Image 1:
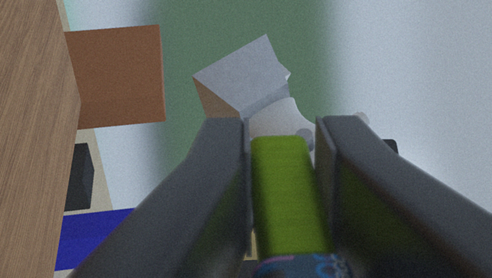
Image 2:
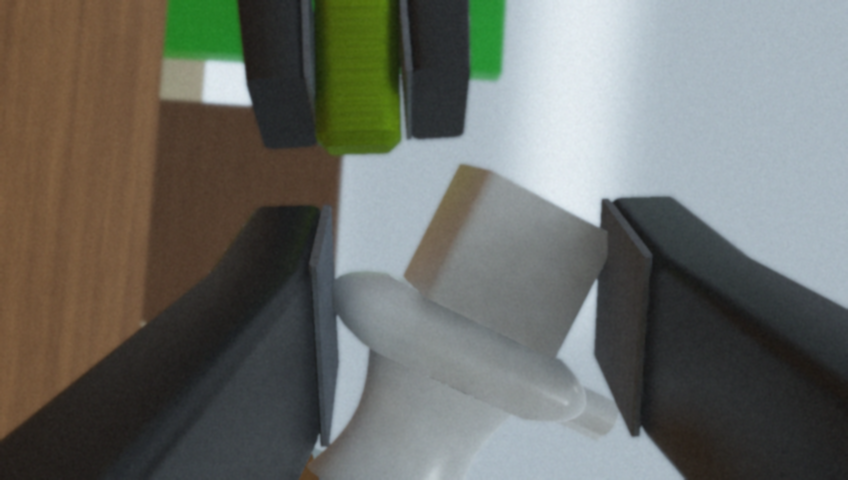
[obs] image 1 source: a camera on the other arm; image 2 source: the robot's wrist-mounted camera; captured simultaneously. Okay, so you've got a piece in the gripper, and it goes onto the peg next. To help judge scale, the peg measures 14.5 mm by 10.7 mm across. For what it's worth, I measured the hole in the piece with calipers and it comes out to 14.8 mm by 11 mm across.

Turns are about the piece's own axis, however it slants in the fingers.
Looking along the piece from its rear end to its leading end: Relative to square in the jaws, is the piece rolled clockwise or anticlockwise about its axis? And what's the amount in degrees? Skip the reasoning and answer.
Clockwise, 12.3 deg
